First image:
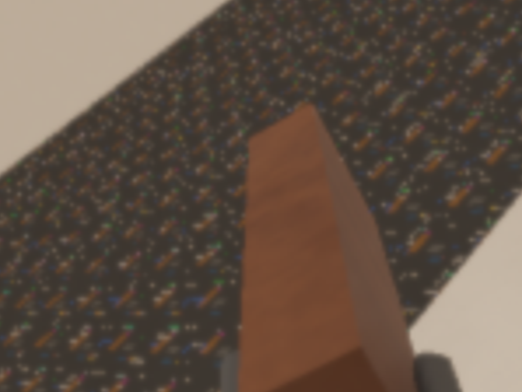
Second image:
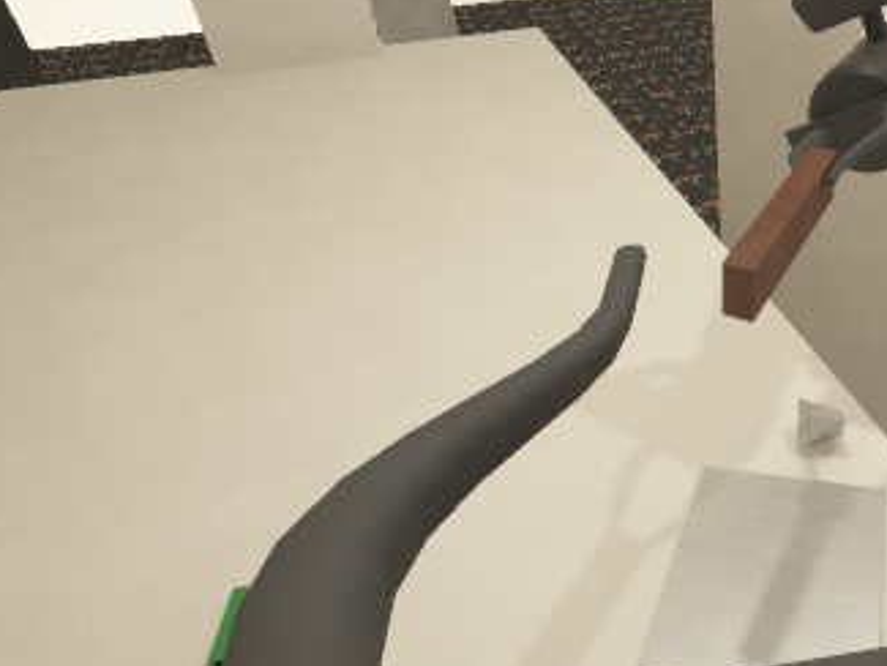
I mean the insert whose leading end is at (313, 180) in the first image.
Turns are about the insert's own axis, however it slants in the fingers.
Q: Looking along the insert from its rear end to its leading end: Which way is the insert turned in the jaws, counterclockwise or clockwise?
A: Counterclockwise
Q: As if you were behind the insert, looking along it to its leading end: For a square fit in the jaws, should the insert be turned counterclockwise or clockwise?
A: Clockwise
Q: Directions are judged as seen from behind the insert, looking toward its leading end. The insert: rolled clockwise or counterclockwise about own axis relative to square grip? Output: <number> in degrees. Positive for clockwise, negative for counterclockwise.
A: -31
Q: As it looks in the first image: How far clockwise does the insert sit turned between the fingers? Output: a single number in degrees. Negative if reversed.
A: -31
